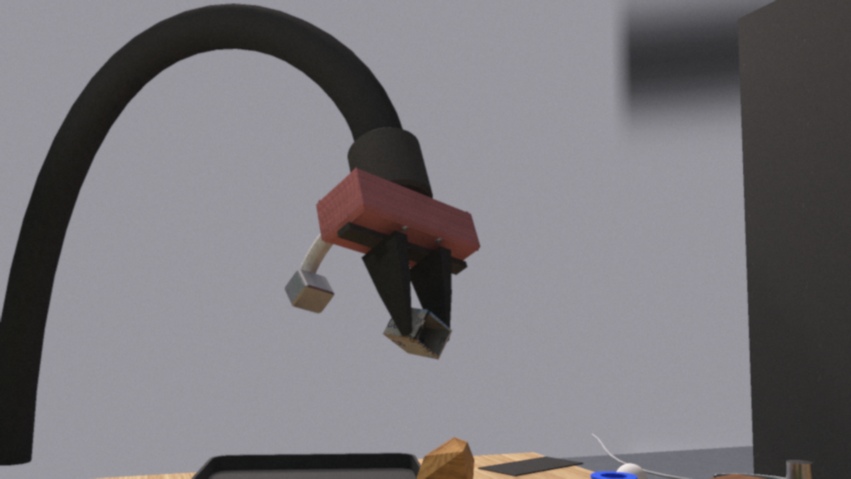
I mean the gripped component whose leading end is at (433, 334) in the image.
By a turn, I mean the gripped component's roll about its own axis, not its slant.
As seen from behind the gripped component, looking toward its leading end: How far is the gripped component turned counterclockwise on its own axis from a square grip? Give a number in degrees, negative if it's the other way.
20

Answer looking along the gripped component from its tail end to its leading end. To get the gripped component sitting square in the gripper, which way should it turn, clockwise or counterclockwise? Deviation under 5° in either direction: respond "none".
clockwise

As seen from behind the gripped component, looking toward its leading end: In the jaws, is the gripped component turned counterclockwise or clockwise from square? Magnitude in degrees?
20° counterclockwise

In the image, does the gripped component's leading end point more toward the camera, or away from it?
toward
